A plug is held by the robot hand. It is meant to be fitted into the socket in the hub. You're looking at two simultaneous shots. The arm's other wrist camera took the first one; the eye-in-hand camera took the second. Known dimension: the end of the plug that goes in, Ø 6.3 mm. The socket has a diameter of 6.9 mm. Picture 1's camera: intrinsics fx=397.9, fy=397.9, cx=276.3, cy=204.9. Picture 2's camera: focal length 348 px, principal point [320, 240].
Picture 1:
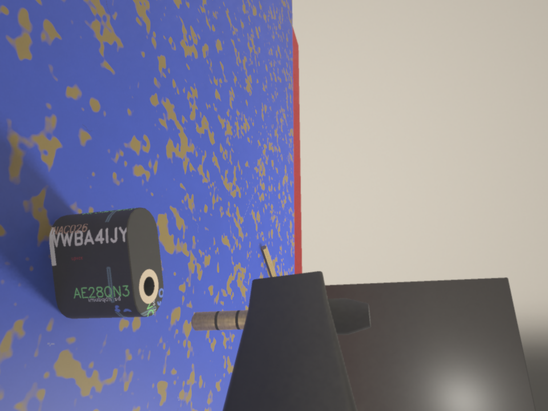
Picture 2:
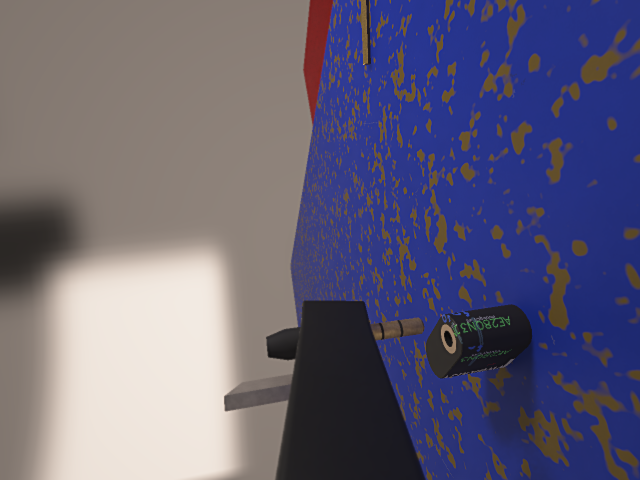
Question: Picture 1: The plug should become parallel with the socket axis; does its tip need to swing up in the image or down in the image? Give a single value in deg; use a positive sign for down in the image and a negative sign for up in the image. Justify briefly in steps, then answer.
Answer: Tip at [194, 321]
50 mm back along its center line: [336, 316]
If it were straight, that would be at [336, 318]
The difference has a component of 1.8 px up in the image
At about 3.24 px/mm, that's 1.8 / 3.24 = 0.6 mm
Its tail end leans asin(0.6 / 50) = 1° that way, so its tip points down in the image
So: -1

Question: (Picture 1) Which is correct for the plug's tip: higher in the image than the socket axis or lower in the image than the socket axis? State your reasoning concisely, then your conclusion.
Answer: Tip at [194, 321], socket at [149, 286]
Gap along the axis ≈ 15.4 mm
Pushed straight in, it lands at [155, 322]
Its miss has a component of 36.2 px down in the image
Scale that way ≈ 2.87 px/mm
Offset = 36.2 / 2.87 = 12.6 mm
So: lower

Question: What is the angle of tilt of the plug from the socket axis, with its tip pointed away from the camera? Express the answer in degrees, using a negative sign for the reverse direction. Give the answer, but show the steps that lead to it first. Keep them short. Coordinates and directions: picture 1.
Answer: If it were straight, the plug would be seen about 63° from end-on
It's seen about 64° from end-on
Its tail end leans 64 - 63 = 1° away from the camera, so its tip points toward the camera
So: -1

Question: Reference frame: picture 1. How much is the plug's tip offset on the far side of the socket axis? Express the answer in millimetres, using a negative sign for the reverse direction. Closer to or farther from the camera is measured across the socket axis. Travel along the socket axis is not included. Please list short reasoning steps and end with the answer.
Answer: Picture 1: tip at [194, 321], socket at [149, 286]
Picture 2: tip at [421, 325], socket at [448, 338]
Let g be the gap along the axis, d the offset away from picture 1's camera, and s the offset downward in picture 1
s ≈ 12.6 mm
In picture 1 it looks 15.2 mm out along the axis: 0.84 g + 0.54 d - 0.03 s = 15.2
In picture 2 it looks -6.5 mm across the axis (down is positive): -0.99 d - 0.13 s = -6.5
Solving: g = 15.4 mm, d = 4.9 mm
So: 4.9

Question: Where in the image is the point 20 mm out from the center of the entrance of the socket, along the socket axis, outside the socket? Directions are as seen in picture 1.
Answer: [200, 283]

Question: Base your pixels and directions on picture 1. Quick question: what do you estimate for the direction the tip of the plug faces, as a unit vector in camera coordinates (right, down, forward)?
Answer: [-0.97, 0.10, 0.23]

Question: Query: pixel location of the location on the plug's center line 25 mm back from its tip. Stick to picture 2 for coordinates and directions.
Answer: [360, 334]

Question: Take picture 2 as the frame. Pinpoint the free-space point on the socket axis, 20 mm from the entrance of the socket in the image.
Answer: [404, 346]

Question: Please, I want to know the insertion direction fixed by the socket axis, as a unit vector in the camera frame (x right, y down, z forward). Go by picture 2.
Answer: [0.98, -0.11, 0.16]

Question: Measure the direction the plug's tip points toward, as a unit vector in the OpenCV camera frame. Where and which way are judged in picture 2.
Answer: [0.98, -0.10, 0.14]

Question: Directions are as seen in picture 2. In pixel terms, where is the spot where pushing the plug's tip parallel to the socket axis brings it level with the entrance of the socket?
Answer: [457, 319]

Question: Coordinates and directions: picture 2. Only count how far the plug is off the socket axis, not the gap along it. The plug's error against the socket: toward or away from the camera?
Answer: Toward
